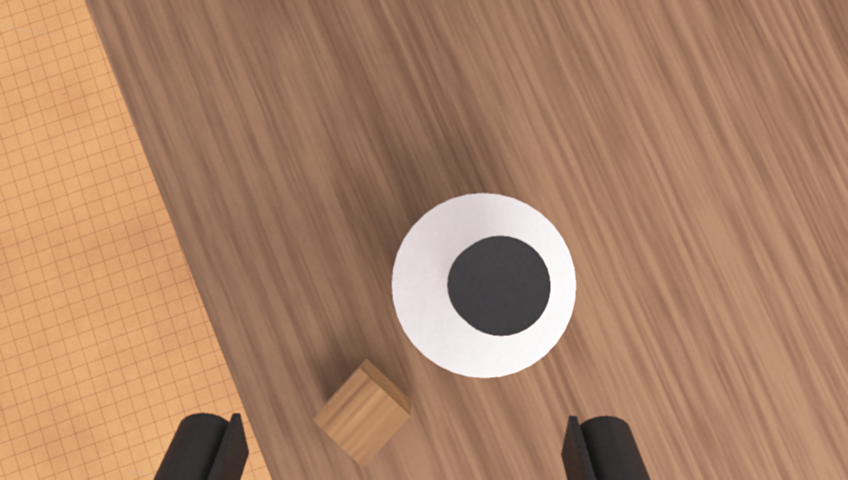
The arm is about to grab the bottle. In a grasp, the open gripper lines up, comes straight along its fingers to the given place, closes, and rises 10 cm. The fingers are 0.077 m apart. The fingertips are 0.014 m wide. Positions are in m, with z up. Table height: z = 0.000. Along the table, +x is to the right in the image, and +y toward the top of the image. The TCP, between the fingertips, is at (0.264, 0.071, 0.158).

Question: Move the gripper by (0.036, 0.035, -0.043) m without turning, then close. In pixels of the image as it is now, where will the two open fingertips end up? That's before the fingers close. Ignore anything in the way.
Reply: (401, 284) and (639, 286)

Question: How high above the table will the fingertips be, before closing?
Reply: 0.115 m

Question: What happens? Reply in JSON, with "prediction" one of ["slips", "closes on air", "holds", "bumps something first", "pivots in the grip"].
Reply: {"prediction": "holds"}

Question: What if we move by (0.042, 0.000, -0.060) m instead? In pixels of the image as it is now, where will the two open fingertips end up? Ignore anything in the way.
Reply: (418, 385) and (639, 387)
